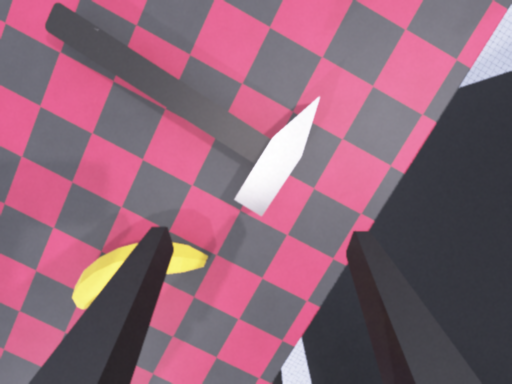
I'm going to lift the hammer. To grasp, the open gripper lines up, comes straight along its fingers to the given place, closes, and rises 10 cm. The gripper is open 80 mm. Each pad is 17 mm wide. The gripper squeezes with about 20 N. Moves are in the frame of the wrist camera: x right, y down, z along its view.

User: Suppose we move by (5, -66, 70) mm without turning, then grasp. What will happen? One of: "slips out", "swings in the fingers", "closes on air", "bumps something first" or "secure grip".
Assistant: bumps something first
